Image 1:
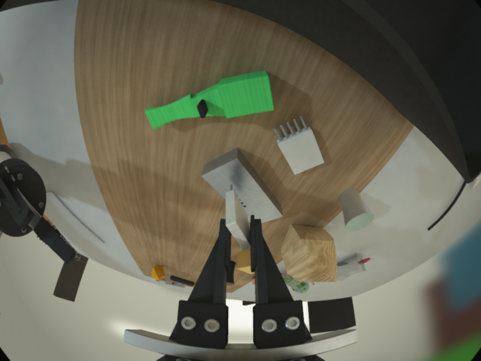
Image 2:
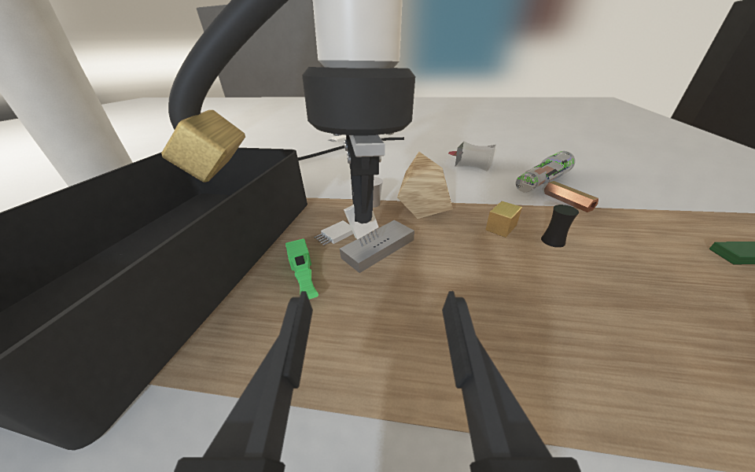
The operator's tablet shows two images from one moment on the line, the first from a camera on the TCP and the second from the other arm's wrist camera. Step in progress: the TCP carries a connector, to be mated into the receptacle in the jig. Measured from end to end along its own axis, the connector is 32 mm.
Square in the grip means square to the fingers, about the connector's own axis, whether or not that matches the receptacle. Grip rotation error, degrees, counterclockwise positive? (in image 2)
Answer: +23°
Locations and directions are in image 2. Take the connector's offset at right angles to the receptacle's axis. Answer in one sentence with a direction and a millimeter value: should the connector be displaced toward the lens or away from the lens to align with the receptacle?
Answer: It should be displaced 2.3 mm away from the lens.
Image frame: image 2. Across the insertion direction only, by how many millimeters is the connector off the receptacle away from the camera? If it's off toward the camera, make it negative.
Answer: -2.3 mm
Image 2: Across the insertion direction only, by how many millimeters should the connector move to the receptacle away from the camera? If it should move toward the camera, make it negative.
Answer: +2.3 mm
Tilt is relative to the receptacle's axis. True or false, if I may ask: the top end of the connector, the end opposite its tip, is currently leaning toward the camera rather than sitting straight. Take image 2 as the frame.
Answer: False
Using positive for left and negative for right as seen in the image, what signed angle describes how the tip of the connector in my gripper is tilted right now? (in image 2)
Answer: -15°
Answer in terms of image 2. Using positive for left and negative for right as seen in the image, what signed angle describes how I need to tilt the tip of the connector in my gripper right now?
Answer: 15°
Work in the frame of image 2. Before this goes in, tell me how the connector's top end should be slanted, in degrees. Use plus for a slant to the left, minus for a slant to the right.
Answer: -15°
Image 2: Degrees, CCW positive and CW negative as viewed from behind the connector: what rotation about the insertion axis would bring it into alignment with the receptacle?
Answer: 10°
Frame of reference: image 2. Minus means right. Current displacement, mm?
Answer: 8.3 mm
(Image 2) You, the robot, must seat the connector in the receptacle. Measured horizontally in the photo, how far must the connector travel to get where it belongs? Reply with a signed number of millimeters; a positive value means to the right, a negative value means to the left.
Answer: +8.3 mm
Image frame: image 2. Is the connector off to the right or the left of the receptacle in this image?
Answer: The left
